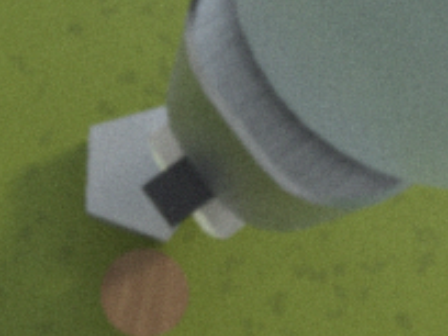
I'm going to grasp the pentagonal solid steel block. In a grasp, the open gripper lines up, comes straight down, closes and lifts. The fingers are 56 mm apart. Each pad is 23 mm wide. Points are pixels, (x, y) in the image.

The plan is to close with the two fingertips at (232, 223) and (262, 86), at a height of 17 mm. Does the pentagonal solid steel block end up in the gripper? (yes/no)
no
